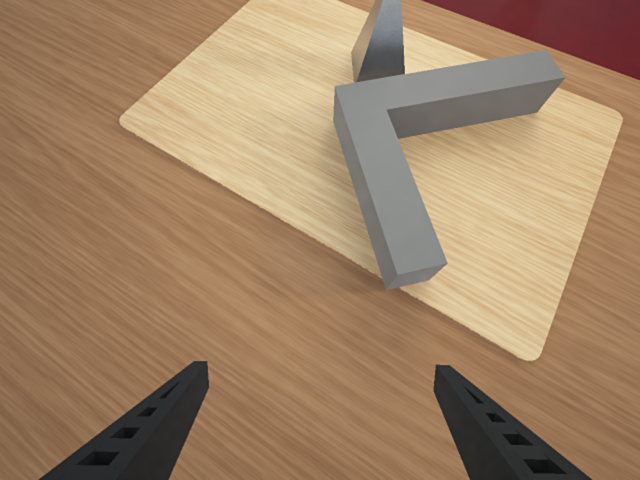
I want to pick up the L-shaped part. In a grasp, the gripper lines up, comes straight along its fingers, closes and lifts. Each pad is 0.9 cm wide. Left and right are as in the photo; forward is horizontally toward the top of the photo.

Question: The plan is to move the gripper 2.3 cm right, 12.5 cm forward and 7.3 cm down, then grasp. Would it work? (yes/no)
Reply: yes
